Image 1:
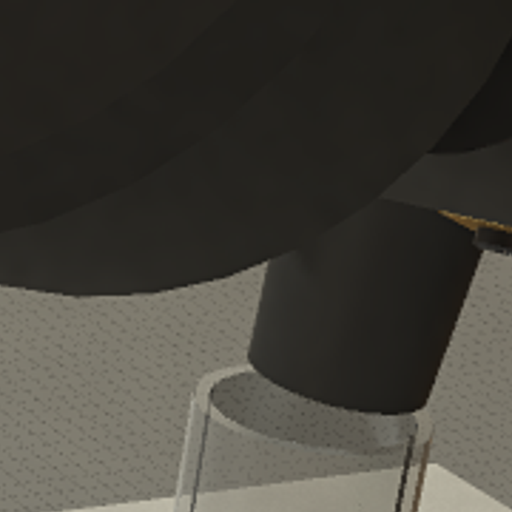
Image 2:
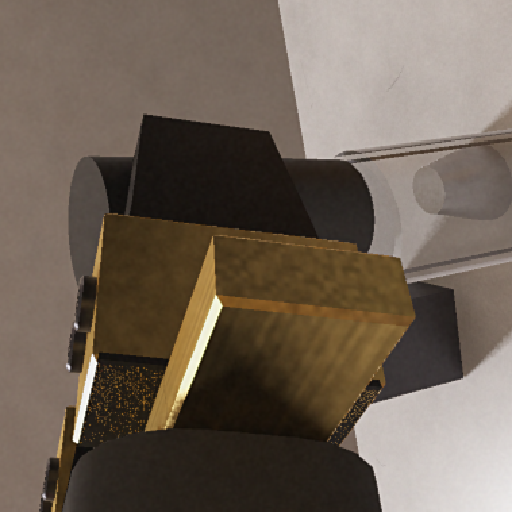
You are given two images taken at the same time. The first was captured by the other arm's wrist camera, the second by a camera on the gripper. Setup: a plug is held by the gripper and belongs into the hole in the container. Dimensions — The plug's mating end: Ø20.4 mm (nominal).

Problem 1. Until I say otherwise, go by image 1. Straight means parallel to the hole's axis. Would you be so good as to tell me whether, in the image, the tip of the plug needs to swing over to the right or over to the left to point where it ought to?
It needs to swing 5° over to the right.

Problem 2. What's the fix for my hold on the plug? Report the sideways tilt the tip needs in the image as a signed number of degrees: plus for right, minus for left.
5°

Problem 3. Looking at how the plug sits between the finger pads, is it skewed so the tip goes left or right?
left
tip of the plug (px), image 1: x=337, y=376
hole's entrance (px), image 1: x=313, y=408
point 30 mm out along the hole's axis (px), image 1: x=368, y=110
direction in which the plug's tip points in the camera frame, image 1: [-0.20, 0.87, 0.45]
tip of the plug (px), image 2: x=340, y=213
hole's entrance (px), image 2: x=357, y=219
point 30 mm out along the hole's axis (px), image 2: x=197, y=247
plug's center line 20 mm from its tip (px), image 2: x=235, y=220
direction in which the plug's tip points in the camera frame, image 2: [0.92, 0.00, 0.39]
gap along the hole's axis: 3.6 mm
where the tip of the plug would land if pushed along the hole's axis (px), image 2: x=358, y=210
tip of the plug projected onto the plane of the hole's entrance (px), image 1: x=331, y=410

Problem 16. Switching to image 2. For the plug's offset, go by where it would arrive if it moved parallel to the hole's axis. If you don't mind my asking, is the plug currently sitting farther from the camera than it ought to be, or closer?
closer
